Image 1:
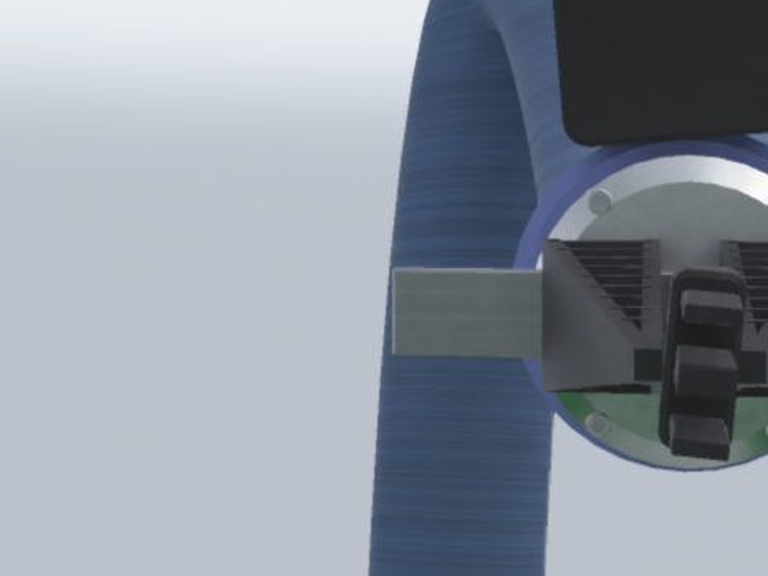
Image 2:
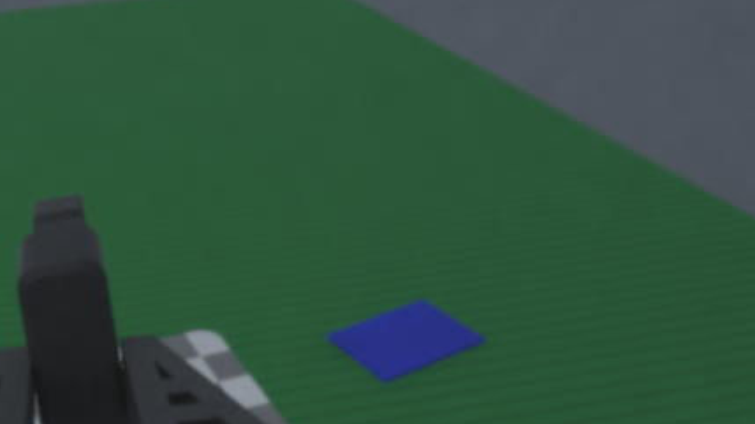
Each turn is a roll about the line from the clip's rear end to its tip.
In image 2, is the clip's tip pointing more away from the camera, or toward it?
Away

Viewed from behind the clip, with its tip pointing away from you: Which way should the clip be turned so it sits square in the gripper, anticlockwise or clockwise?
Clockwise

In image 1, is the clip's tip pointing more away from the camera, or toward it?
Toward

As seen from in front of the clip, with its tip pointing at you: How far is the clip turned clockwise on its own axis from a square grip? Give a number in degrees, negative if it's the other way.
5
